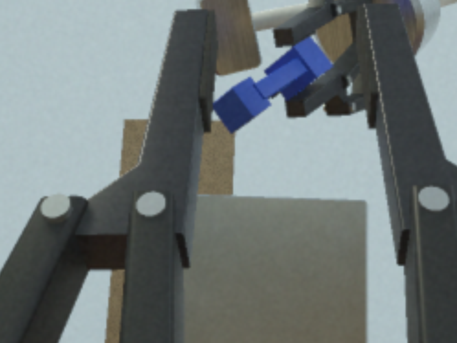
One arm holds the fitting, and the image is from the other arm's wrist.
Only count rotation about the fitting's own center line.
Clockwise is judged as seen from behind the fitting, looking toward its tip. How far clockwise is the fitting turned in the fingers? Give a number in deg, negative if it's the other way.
32
